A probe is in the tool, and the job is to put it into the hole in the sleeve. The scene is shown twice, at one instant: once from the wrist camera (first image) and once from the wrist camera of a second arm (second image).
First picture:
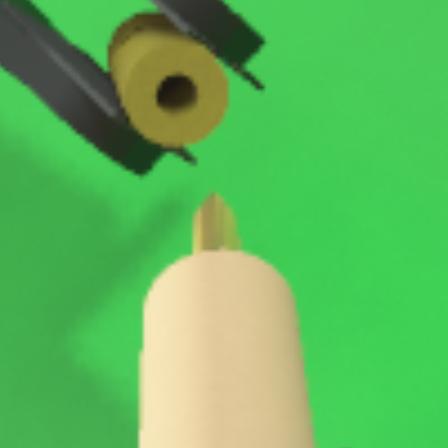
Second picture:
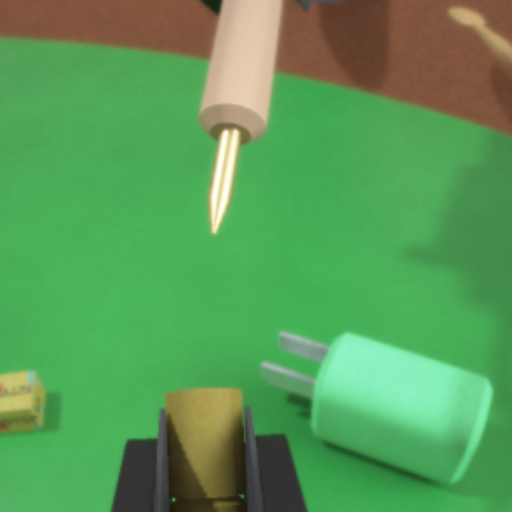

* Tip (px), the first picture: [213, 194]
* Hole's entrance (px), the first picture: [177, 95]
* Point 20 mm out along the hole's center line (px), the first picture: [205, 141]
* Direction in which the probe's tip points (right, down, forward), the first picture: [0.01, -0.53, 0.85]
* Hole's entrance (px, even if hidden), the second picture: [203, 393]
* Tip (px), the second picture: [213, 234]
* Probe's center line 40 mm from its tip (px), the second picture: [248, 28]
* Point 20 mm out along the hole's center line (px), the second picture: [195, 243]
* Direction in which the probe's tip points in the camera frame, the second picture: [-0.18, 0.96, -0.21]
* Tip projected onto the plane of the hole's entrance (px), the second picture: [222, 394]
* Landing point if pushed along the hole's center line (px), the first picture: [180, 134]
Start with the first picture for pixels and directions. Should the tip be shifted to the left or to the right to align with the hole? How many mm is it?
Left, 0.3 mm
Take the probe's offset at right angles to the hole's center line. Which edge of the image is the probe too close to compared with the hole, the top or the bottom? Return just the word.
bottom
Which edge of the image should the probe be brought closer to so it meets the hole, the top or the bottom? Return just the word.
top
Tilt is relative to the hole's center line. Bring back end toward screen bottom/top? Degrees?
Toward screen top, 12°
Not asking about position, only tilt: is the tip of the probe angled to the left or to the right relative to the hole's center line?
Right
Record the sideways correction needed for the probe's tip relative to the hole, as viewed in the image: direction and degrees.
Left, 6°
